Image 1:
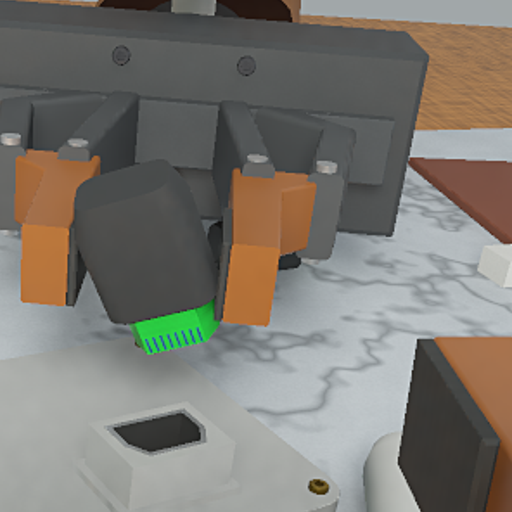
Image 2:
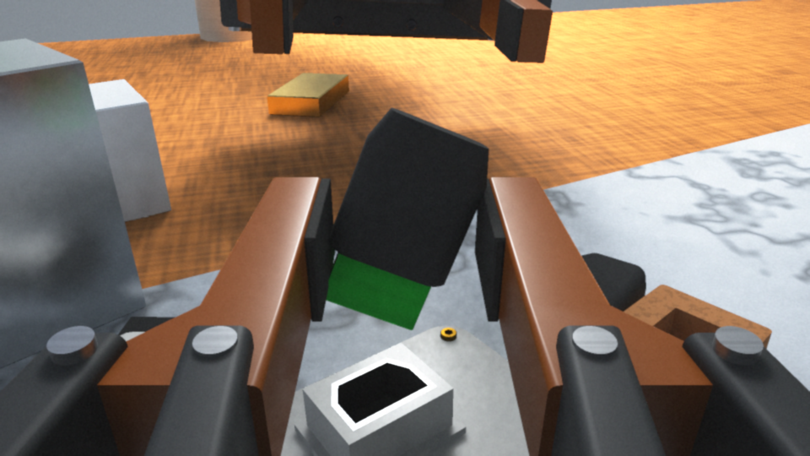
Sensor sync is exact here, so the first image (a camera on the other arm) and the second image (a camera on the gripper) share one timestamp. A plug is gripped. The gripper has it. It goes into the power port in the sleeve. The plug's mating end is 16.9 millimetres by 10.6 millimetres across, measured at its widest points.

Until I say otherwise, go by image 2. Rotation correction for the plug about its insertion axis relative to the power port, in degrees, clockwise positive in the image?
-36
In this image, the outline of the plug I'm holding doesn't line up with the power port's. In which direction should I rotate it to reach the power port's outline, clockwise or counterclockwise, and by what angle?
Counterclockwise, 36°.
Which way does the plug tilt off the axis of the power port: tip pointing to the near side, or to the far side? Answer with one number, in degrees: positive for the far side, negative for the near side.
-12
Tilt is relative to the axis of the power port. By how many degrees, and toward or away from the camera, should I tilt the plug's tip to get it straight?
12 degrees, away from the camera.
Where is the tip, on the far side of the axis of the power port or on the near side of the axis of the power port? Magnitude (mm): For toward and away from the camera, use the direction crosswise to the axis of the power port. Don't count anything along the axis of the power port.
near side, 2.2 mm
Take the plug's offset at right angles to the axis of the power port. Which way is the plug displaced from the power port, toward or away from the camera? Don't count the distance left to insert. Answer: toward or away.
toward
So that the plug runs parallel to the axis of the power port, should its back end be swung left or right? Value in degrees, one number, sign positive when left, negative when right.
24
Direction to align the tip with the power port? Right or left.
right
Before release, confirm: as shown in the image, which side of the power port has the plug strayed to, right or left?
Left
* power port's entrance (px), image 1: [161, 433]
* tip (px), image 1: [178, 331]
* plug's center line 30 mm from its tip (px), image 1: [128, 204]
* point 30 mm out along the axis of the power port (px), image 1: [178, 299]
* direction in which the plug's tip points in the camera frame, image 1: [0.34, 0.70, 0.62]
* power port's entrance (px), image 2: [377, 388]
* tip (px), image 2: [367, 304]
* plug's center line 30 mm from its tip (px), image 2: [430, 150]
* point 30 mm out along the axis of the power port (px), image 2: [371, 260]
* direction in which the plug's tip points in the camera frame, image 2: [-0.37, 0.90, 0.22]
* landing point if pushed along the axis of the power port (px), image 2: [373, 396]
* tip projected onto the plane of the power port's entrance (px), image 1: [166, 428]
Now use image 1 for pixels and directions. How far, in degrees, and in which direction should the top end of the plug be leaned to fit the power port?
23° to the right
